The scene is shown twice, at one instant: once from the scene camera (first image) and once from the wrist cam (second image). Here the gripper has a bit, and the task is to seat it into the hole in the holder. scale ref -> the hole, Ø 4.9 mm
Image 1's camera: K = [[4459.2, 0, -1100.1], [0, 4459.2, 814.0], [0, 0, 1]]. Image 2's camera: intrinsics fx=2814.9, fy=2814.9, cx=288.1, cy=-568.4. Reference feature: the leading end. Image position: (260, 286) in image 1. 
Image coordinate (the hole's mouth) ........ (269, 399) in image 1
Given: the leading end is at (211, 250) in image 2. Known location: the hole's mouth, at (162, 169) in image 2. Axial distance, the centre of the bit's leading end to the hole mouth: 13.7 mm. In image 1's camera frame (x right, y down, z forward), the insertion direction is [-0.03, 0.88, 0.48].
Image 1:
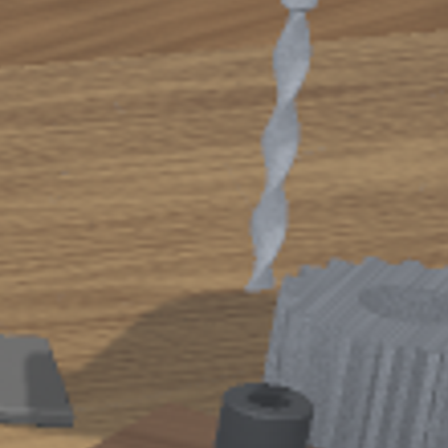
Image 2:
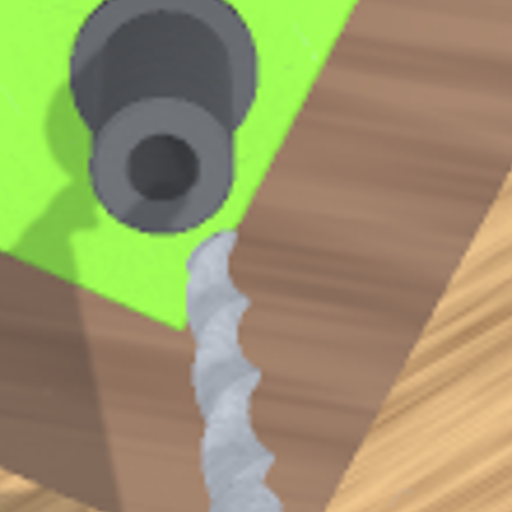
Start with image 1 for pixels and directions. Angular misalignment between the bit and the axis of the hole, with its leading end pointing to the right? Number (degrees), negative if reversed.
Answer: 2
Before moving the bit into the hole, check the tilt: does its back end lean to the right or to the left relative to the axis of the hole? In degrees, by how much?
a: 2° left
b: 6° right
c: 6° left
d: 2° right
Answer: a
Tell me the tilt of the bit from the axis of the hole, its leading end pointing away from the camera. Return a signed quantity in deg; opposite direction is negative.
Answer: 3
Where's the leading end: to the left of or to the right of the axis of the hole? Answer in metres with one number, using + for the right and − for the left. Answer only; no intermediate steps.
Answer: -0.0032
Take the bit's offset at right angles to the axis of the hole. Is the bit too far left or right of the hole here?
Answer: left
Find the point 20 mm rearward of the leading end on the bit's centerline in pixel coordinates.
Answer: (282, 121)
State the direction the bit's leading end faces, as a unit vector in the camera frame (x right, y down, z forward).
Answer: [0.03, 0.86, 0.51]
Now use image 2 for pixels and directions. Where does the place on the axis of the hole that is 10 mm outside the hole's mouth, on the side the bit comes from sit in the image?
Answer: (161, 235)
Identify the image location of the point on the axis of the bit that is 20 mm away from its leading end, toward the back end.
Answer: (229, 394)
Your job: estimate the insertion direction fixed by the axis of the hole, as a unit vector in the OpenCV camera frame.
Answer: [-0.04, -0.18, 0.98]
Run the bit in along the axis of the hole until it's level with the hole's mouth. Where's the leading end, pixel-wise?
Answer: (209, 159)
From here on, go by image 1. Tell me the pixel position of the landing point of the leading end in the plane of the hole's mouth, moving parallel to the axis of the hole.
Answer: (239, 397)
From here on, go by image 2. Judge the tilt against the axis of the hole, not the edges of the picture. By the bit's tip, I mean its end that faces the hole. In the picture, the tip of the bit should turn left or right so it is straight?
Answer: right
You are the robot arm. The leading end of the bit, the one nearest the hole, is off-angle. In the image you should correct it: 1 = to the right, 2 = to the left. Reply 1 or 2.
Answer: 1
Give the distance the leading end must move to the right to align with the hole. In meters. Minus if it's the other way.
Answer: -0.0032
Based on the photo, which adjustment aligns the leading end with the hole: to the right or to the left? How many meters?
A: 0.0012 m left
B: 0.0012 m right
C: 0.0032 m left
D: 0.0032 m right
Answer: C
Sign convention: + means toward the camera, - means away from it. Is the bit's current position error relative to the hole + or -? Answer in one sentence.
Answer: The error is +.
